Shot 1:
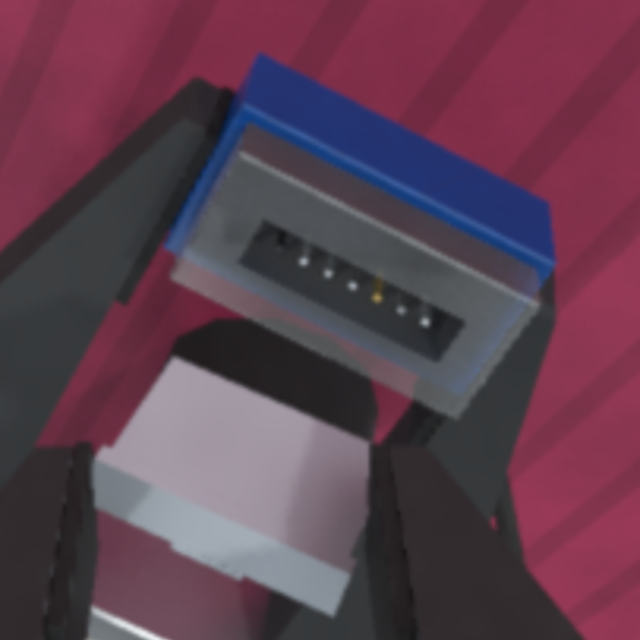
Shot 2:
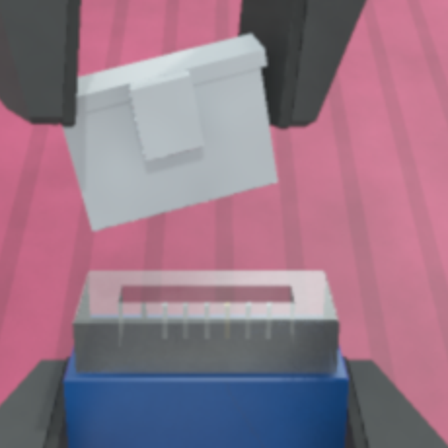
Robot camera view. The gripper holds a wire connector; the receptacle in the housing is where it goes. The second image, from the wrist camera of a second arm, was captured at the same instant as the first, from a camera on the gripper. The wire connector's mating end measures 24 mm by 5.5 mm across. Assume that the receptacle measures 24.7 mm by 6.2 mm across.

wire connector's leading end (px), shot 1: (277, 422)
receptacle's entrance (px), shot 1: (352, 292)
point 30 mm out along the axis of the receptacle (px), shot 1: (332, 456)
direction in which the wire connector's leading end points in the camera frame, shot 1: [0.37, -0.54, 0.76]
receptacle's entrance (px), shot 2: (206, 294)
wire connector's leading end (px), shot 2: (182, 198)
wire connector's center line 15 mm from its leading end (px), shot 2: (157, 88)
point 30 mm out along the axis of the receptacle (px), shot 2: (206, 82)
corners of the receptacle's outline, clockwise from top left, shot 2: (121, 285), (291, 285), (294, 303), (117, 303)
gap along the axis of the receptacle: 1.70 cm
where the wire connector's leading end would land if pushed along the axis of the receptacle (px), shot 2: (183, 318)
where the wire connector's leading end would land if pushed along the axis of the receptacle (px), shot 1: (292, 334)

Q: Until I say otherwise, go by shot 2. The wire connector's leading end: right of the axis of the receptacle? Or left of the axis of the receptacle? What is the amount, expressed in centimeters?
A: left, 0.32 cm

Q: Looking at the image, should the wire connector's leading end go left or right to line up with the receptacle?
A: right

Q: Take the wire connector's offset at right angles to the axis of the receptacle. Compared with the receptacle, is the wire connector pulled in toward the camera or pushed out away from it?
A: Pulled in

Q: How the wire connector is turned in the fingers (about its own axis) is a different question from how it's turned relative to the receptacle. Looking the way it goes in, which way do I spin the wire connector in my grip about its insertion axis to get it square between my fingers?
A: Counterclockwise

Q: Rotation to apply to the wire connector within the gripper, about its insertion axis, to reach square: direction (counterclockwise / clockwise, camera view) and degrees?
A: counterclockwise, 13.8°

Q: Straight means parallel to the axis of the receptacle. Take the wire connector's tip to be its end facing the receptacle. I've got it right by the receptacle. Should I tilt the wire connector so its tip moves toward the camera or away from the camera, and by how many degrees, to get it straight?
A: Tip toward the camera, 9.9°

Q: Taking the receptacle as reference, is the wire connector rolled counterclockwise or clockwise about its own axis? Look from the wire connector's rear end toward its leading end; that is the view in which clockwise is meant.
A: counterclockwise

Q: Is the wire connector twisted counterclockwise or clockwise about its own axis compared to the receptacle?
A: counterclockwise

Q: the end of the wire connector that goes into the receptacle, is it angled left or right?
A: right

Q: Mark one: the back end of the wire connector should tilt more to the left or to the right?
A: right

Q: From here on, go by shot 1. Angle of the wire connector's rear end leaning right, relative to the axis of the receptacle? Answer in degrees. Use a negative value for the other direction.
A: -13.0

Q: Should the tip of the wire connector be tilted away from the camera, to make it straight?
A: Yes

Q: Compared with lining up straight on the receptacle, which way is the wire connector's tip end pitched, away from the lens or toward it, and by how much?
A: Toward the lens, 5.8°

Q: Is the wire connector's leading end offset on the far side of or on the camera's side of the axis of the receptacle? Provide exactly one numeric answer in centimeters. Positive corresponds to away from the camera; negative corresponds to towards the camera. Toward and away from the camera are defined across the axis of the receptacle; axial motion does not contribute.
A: 0.63
